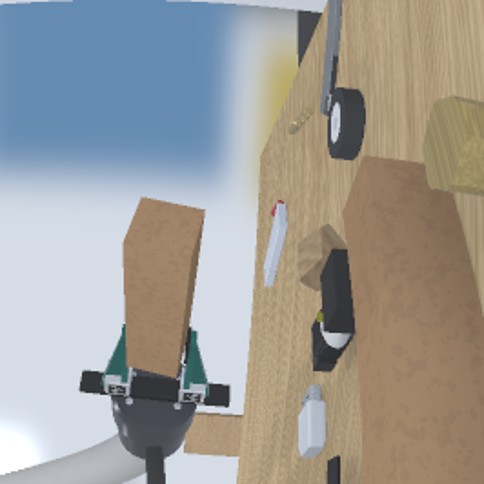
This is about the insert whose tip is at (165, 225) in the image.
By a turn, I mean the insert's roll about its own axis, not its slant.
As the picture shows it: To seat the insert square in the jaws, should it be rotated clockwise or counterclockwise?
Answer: counterclockwise
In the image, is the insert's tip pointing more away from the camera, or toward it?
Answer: toward
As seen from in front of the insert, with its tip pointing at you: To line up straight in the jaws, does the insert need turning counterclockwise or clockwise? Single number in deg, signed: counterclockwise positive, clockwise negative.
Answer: 9
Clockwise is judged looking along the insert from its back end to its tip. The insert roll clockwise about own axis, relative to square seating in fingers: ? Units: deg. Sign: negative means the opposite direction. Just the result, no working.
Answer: -9
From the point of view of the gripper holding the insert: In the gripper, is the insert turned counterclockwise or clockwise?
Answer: counterclockwise
